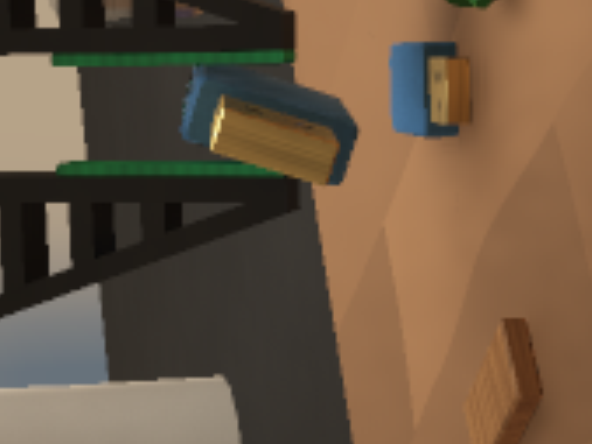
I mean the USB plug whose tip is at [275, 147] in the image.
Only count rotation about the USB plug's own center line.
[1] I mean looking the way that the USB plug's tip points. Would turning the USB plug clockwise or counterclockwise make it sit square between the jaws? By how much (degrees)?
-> 19 deg clockwise
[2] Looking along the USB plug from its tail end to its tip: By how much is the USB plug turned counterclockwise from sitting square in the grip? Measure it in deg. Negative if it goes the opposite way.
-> 19
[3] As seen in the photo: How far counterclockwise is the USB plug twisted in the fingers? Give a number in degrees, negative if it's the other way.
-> -19
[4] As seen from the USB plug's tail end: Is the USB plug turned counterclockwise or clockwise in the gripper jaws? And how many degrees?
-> 19 deg counterclockwise
